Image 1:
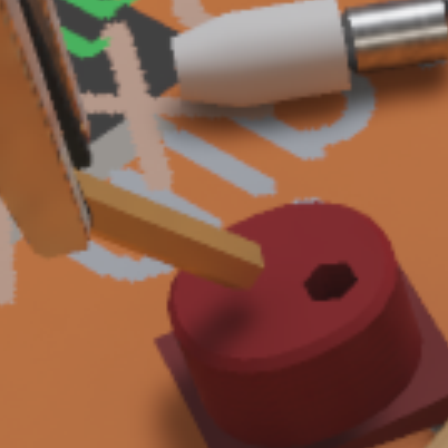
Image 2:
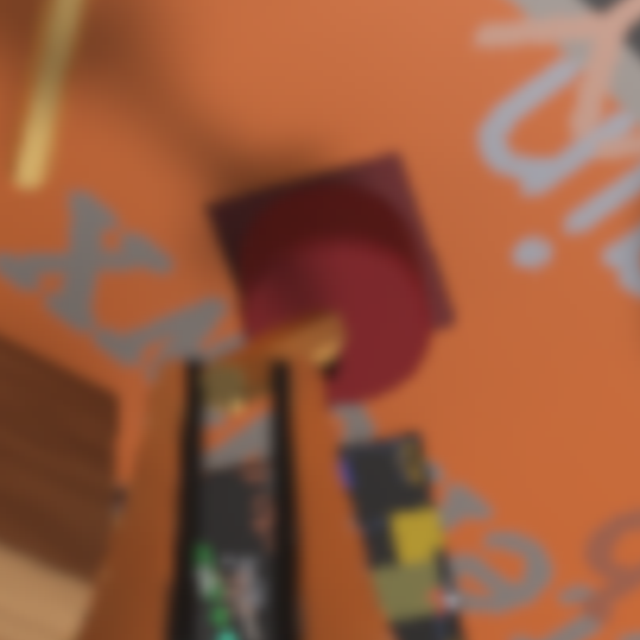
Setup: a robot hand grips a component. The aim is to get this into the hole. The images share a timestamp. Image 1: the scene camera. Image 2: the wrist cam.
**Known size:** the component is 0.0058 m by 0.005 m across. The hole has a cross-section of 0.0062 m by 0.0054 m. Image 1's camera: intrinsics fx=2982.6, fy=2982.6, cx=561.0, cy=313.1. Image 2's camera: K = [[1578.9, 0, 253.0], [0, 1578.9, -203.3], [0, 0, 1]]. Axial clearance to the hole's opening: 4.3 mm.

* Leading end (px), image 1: (245, 267)
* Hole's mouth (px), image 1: (330, 281)
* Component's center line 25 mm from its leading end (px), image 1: (90, 205)
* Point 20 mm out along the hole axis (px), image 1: (283, 148)
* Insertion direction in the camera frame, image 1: [0.18, 0.68, 0.71]
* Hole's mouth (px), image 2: (319, 365)
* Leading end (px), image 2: (325, 331)
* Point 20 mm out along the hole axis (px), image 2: (325, 476)
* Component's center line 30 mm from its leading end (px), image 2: (239, 377)
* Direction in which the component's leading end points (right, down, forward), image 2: [0.34, 0.15, 0.93]
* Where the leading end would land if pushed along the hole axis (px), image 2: (323, 310)
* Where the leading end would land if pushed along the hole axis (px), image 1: (256, 294)
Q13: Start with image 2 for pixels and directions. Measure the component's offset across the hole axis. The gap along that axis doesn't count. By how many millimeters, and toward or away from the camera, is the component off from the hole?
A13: 8 mm toward the camera.
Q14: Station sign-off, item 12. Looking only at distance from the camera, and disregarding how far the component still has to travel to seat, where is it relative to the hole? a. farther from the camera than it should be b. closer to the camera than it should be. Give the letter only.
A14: b
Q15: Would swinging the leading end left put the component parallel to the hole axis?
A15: Yes
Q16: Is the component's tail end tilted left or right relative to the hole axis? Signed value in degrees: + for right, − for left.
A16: -18
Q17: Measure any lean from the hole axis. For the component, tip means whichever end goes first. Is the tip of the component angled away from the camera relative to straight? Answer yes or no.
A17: yes
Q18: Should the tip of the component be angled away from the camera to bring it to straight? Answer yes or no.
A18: no
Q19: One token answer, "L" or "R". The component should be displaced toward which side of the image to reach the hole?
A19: L
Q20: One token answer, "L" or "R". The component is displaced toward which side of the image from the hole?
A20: R
